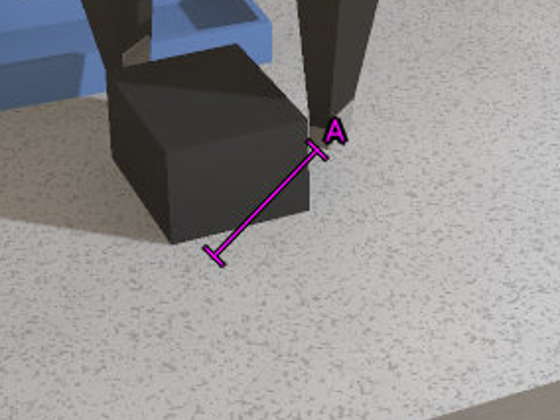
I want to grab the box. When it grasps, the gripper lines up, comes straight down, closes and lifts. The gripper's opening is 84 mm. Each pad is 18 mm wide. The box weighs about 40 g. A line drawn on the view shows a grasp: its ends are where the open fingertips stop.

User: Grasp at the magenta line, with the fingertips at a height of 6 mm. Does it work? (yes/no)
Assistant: no
